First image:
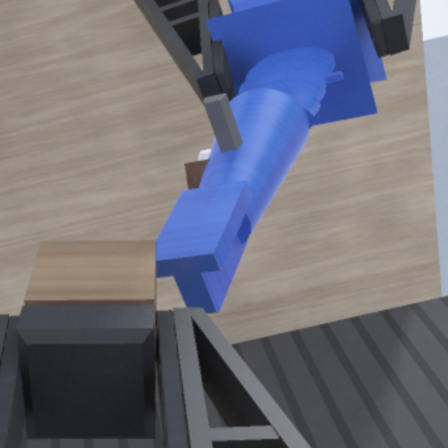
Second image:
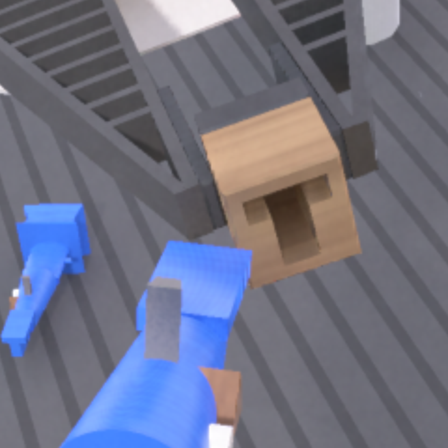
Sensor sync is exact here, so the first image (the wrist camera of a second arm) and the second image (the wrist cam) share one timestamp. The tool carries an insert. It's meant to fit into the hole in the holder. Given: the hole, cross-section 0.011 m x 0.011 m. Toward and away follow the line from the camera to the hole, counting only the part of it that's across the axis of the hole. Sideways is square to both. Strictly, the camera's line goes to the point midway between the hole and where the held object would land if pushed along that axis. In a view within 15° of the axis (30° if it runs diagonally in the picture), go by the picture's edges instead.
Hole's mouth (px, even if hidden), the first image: x=100, y=289
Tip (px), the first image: x=191, y=286
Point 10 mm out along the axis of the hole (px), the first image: x=105, y=256
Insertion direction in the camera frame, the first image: [-0.02, 0.48, -0.88]
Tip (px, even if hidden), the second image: x=208, y=281
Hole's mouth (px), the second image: x=293, y=224
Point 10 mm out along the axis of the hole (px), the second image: x=311, y=265
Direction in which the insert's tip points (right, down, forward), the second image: [0.24, -0.58, 0.78]
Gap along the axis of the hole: 0.004 m
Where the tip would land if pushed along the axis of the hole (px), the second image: x=204, y=266
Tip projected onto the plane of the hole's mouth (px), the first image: x=192, y=299
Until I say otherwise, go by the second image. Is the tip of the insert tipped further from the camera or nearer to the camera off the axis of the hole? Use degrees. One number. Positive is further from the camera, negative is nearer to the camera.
+12
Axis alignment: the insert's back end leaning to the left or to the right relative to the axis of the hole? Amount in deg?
Left, 17°
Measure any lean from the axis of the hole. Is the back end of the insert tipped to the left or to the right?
left
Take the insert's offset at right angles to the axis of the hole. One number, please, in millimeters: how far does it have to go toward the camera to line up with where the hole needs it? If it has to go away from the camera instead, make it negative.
+1 mm
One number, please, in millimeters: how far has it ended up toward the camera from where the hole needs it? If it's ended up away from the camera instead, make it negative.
-1 mm
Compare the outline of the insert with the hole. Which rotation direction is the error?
Clockwise
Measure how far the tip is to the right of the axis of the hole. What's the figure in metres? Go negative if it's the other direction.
-0.012
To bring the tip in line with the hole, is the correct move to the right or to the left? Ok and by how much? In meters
Right, 0.012 m
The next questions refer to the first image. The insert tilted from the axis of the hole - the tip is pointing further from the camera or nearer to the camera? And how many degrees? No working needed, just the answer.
Further, 12°
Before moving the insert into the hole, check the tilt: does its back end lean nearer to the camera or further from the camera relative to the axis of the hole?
Nearer
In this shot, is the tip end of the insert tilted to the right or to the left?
It's tilted to the left.
